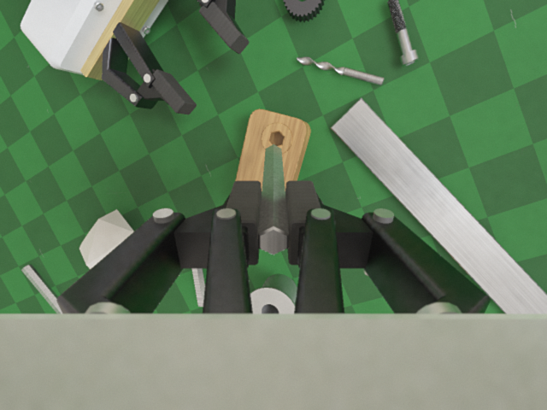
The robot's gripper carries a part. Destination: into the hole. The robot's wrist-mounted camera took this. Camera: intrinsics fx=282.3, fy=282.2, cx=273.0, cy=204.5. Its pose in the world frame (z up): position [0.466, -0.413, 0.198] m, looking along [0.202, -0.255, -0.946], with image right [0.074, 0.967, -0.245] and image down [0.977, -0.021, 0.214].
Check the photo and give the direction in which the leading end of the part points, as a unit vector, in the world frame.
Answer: [-0.28, -0.22, -0.94]

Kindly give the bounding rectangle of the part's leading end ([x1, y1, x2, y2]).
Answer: [266, 145, 280, 160]

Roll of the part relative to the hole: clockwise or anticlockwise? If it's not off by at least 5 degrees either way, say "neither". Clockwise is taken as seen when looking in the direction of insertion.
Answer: Anticlockwise

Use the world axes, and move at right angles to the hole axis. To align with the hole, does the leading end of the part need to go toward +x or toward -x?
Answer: -x

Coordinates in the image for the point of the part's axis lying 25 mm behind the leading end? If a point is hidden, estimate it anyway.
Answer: (273, 171)

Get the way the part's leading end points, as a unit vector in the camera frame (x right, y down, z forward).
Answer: [0.00, -0.47, 0.88]

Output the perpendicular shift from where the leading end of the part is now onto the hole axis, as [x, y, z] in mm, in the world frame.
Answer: [-7.5, -7.0, 0.0]

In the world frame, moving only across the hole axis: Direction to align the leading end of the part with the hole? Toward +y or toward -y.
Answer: -y

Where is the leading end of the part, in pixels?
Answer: (273, 152)

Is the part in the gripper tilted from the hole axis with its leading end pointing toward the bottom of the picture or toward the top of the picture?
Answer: Up

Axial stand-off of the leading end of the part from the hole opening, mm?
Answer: Can't tell exactly from nearly end-on: about 27 to 46 mm. A look from the side would help.

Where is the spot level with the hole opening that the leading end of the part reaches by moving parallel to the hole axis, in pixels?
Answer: (288, 150)

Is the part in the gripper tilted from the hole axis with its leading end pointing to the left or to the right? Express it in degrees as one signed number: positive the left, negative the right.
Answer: 14

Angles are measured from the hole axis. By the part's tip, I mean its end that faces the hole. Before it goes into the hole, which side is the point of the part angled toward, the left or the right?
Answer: It's angled toward the left.

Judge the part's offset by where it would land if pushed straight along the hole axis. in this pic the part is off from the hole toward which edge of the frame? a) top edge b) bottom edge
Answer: b

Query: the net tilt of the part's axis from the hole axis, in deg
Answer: 21
